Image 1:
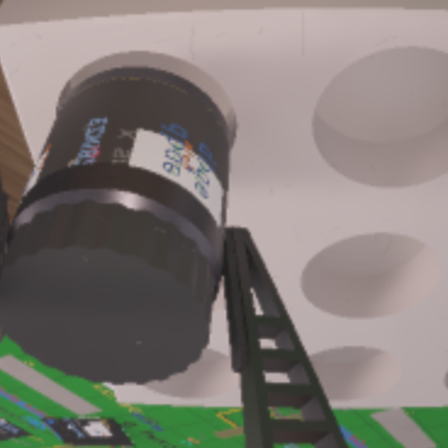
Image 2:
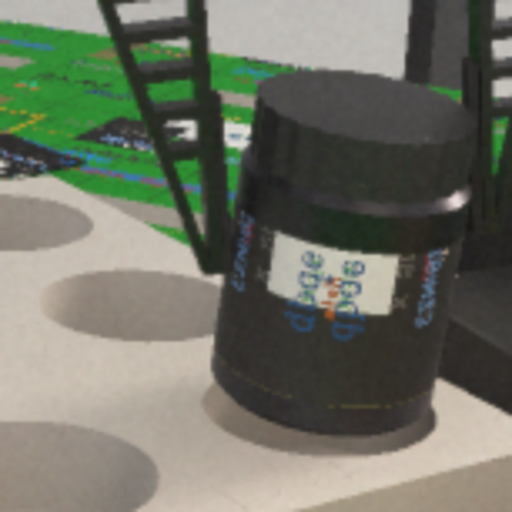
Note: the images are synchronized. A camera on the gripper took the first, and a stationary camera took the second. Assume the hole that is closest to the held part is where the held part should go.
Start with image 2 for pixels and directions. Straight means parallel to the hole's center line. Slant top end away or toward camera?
away
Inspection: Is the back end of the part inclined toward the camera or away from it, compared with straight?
The back end is inclined 4° toward the camera.
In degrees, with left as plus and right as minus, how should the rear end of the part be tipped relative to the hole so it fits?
+4°
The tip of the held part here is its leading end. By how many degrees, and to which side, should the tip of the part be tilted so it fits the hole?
4° to the right
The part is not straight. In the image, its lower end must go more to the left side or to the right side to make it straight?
right
